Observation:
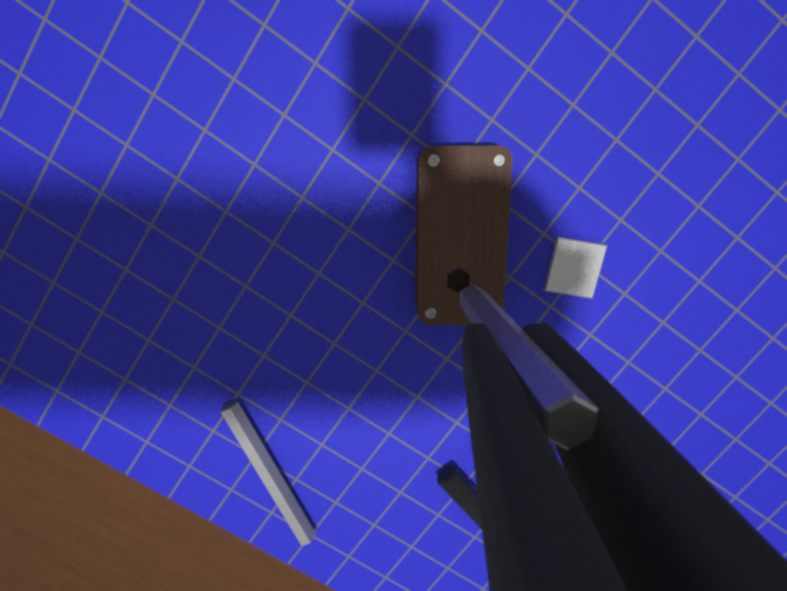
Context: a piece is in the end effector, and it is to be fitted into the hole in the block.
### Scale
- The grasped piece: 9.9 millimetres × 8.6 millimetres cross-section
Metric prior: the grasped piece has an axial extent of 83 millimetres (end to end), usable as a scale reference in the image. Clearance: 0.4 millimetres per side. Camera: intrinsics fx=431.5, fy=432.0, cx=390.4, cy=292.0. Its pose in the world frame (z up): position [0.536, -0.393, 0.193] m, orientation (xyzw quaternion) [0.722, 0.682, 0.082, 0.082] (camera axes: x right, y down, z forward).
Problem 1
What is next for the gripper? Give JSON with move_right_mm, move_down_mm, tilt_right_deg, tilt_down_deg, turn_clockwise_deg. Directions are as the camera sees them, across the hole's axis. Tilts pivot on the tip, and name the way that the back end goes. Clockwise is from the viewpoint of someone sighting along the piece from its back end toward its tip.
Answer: {"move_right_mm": 0.0, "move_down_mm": 0.1, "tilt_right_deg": 0, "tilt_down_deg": 0, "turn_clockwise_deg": 0}
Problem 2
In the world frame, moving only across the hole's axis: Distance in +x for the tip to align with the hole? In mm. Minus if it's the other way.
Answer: 0
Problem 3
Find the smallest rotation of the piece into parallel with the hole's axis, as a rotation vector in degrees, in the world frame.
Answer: [0, 0, 0]
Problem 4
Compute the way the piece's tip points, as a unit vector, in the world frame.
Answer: [0.00, 0.00, -1.00]
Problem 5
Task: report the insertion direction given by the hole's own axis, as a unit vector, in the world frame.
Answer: [0.00, 0.00, -1.00]
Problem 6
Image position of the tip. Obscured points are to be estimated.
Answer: (471, 297)
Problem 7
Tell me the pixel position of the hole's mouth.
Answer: (458, 280)
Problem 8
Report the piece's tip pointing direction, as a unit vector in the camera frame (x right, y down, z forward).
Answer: [-0.01, -0.23, 0.97]
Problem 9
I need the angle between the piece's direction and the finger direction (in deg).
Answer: 12.8 degrees
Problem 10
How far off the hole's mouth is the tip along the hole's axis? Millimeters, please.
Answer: Unclear from nearly end-on: probably 25 to 44 mm. A side view would help.
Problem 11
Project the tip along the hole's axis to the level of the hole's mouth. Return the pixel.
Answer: (458, 280)
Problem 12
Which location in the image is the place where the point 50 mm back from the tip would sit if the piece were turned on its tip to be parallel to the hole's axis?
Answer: (511, 348)
